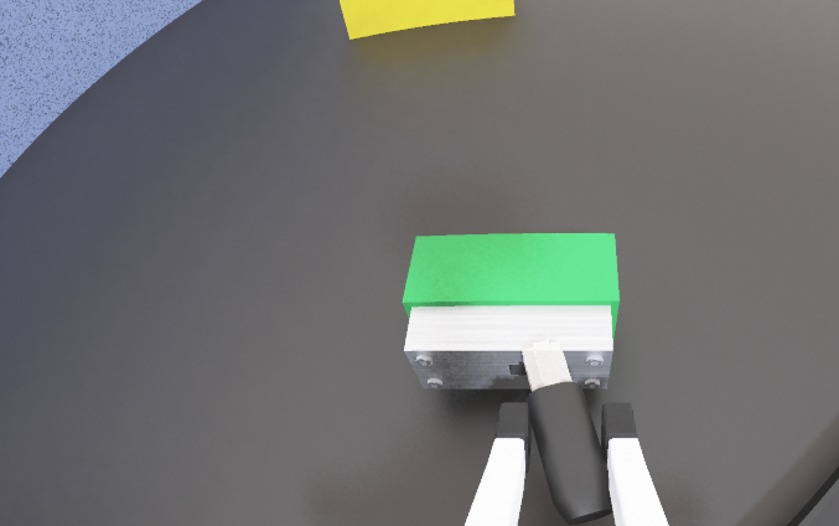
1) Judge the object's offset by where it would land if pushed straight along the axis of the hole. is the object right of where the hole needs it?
yes
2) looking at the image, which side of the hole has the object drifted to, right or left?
right
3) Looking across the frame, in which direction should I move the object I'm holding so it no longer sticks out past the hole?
To the left.
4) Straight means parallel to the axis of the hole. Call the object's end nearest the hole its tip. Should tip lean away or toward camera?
toward
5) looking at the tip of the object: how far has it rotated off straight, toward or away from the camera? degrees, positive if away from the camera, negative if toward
+2°
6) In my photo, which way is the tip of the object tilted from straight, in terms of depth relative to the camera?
Away from the camera
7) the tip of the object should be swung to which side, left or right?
right
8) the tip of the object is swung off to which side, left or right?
left
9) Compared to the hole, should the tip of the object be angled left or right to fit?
Right.
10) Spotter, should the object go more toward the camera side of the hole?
No
